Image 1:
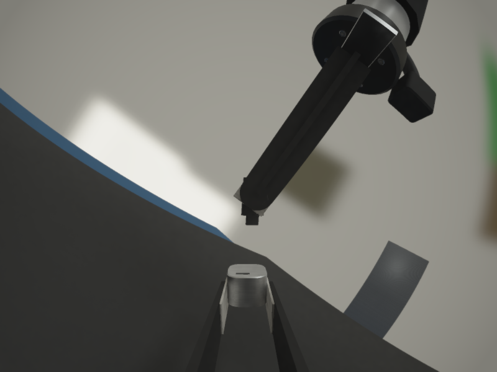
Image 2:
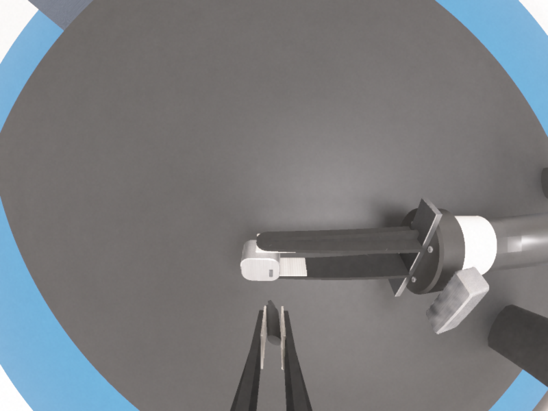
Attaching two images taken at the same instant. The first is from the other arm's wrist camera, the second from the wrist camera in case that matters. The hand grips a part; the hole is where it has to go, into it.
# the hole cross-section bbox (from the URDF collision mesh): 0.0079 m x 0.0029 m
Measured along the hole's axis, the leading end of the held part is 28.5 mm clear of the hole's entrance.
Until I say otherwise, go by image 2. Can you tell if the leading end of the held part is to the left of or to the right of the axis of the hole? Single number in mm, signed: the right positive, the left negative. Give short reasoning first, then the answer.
Leading end at (271, 303), hole at (271, 273)
Gap along the axis ≈ 28.5 mm
Pushed straight in, it lands at (272, 268)
Its miss has a component of 1.5 px to the right
Scale that way ≈ 1.47 px/mm
Offset = 1.5 / 1.47 = 1.0 mm
Answer: 1.0

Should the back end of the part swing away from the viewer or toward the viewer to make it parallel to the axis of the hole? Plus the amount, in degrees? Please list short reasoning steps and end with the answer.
If it were straight, the part would be seen about 56° from end-on
It's seen about 53° from end-on
Its back end leans 56 - 53 = 3° toward the viewer, so its leading end points away from the viewer
Answer: 3° away

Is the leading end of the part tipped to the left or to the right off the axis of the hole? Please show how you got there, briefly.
Leading end at (271, 303)
20 mm back along its center line: (273, 331)
If it were straight, that would be at (270, 332)
The difference has a component of 3.0 px to the right
At about 1.86 px/mm, that's 3.0 / 1.86 = 1.6 mm
Its back end leans asin(1.6 / 20) = 5° that way, so its leading end points to the left
Answer: Left

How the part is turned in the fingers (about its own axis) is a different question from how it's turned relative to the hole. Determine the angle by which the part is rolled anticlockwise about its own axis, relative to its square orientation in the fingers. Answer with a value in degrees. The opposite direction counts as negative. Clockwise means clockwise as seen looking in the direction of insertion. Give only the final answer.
23

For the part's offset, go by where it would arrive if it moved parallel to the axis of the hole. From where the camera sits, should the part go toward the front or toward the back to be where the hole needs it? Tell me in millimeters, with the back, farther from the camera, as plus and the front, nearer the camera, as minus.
+5.1 mm

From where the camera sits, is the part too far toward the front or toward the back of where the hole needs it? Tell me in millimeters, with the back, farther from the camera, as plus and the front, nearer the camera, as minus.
-5.1 mm

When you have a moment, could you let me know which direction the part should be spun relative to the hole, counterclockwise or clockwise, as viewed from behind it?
Clockwise

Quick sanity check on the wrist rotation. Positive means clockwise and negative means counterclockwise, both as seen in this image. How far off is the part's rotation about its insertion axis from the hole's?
-23°
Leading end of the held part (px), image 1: (251, 225)
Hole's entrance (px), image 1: (242, 273)
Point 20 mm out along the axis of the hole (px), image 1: (242, 239)
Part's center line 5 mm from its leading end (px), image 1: (252, 216)
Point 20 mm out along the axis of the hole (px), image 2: (270, 296)
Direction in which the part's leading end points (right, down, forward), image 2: [-0.07, -0.49, 0.87]
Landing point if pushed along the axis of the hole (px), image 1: (251, 274)
